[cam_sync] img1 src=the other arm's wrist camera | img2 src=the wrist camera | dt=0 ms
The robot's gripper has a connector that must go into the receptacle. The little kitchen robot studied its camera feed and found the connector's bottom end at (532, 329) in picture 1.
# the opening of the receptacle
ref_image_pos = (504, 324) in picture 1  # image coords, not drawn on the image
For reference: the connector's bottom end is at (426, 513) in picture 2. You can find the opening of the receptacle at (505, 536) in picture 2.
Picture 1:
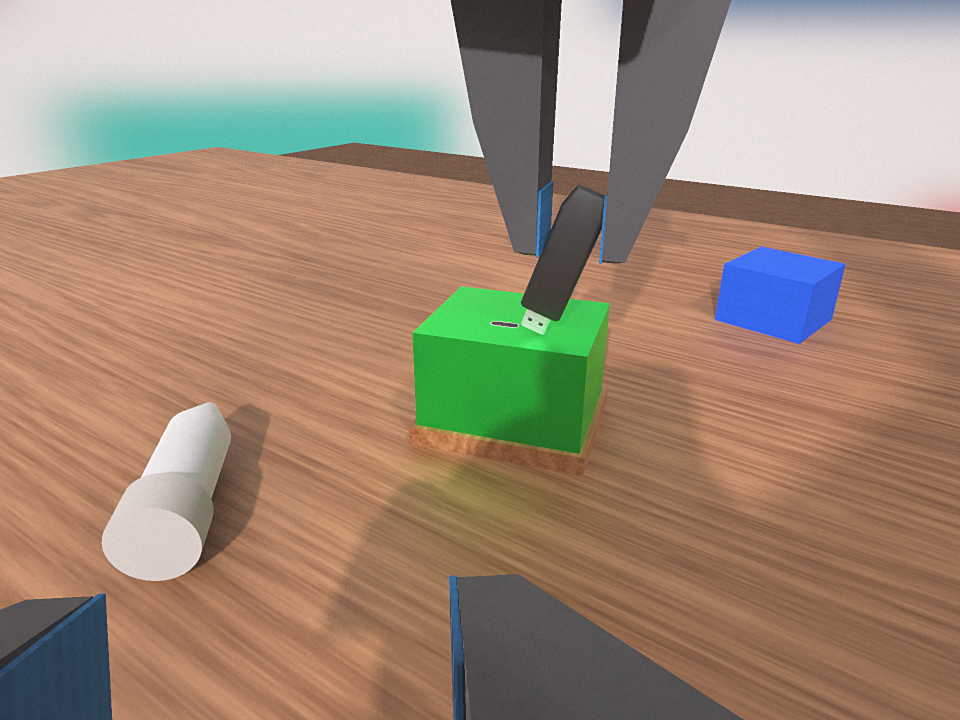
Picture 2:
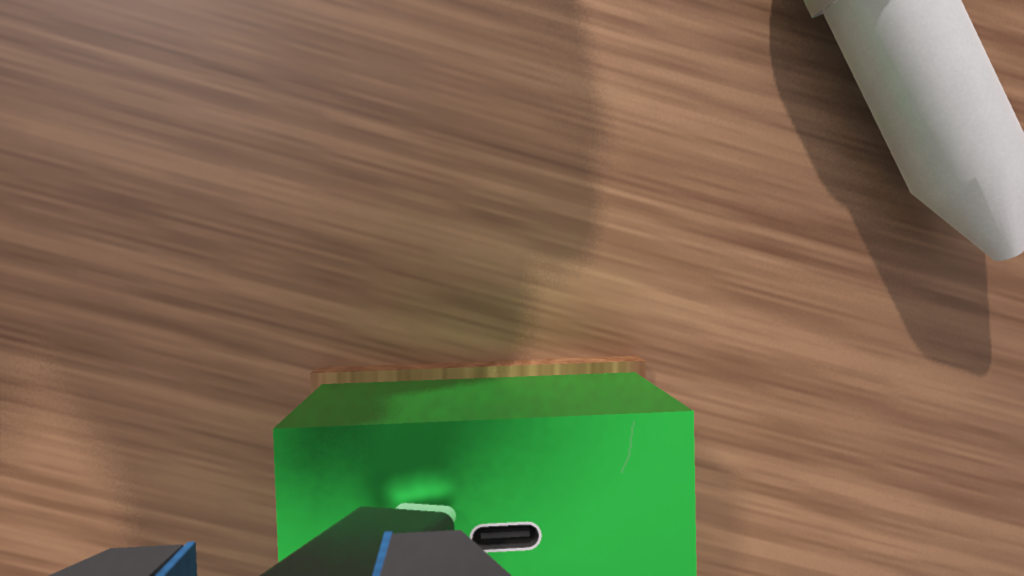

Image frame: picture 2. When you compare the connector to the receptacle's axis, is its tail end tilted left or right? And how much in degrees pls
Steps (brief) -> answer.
Tip at (426, 513)
10 mm back along its center line: (394, 541)
If it were straight, that would be at (422, 542)
The difference has a component of 28.7 px left
At about 8.54 px/mm, that's 28.7 / 8.54 = 3.4 mm
Its tail end leans asin(3.4 / 10) = 20° that way, so its tip points right
So: Left, 20°
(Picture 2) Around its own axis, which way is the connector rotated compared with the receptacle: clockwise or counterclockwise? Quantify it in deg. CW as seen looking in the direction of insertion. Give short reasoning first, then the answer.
Across its tip, its midline runs from (426, 503) to (427, 522)
Matched to the receptacle, that would run from (426, 503) to (427, 522)
So it's rolled about 0°
So: 0°
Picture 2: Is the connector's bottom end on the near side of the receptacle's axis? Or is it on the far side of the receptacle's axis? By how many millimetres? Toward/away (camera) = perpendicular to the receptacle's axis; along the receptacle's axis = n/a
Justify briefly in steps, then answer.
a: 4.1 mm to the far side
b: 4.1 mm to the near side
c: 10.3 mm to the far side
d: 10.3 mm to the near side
Picture 2: tip at (426, 513), receptacle at (505, 536)
Picture 1: tip at (532, 329), receptacle at (504, 324)
Let g be the gap along the axis, d the offset away from picture 2's camera, and s the offset to the right in picture 2
s ≈ -10.4 mm
In picture 2 it looks -4.6 mm out along the axis: 0.36 g + 0.92 d + 0.13 s = -4.6
In picture 1 it looks -1.3 mm out along the axis: 0.92 g + 0.37 d + 0.11 s = -1.3
Solving: g = 1.5 mm, d = -4.1 mm
So: b
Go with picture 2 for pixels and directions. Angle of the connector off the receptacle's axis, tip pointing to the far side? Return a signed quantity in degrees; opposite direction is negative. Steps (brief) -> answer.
Tip at (426, 513)
10 mm back along its center line: (394, 541)
If it were straight, that would be at (422, 542)
The difference has a component of 0.5 px to the near side
At about 8.35 px/mm, that's 0.5 / 8.35 = 0.1 mm
Its tail end leans asin(0.1 / 10) = 1° that way, so its tip points to the far side
So: 1
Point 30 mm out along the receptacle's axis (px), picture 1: (506, 234)
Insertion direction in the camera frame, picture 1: [0.00, 0.90, 0.43]
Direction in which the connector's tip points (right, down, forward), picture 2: [0.27, -0.04, 0.96]
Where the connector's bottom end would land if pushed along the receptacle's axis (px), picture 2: (427, 509)
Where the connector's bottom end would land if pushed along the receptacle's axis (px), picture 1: (532, 333)
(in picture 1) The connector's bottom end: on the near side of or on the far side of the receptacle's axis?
Near side
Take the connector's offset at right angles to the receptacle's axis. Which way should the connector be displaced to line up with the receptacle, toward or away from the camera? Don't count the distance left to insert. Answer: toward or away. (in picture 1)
away
